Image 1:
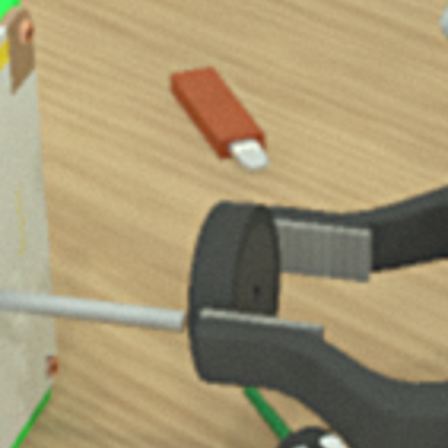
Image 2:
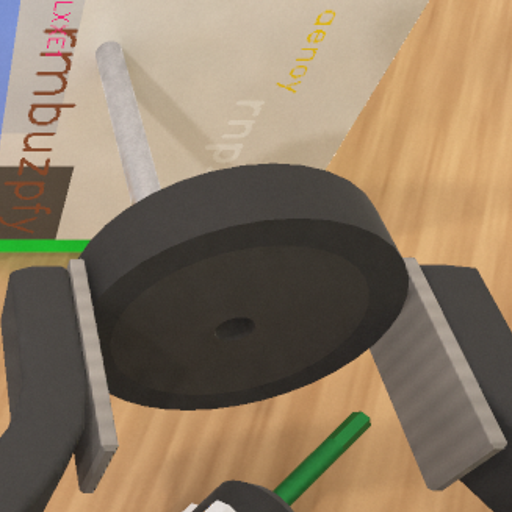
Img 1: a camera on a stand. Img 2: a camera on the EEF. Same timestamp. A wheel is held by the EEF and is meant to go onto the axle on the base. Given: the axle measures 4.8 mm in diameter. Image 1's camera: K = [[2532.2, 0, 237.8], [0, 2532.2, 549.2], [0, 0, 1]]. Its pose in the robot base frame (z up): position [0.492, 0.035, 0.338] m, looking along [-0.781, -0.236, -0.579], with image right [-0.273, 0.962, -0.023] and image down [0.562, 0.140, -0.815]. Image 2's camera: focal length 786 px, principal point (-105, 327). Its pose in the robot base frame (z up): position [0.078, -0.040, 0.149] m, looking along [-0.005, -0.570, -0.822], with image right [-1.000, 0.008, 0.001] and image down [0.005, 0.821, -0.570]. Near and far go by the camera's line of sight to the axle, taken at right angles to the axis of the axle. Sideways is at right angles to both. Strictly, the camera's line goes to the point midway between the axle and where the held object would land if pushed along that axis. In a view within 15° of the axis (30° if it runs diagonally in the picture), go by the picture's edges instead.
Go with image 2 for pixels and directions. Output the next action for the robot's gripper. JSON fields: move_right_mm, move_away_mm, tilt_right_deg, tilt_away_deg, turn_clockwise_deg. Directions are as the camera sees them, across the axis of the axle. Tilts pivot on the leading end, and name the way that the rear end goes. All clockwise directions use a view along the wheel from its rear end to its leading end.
{"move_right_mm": -6.2, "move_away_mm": 3.7, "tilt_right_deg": -1, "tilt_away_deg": 2, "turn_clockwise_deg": 0}
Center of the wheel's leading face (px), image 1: (213, 292)
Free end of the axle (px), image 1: (184, 322)
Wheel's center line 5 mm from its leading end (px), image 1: (235, 294)
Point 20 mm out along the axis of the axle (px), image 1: (273, 333)
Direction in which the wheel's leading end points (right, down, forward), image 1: [-0.96, -0.10, 0.26]
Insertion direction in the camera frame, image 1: [-0.96, -0.14, 0.24]
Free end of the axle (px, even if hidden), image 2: (165, 268)
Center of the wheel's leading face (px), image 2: (215, 272)
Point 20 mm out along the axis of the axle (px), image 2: (196, 386)
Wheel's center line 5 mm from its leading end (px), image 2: (225, 300)
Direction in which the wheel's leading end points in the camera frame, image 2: [-0.01, -0.79, 0.61]
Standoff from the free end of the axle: 5.6 mm
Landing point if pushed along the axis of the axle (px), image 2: (205, 241)
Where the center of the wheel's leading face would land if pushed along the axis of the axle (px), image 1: (188, 289)
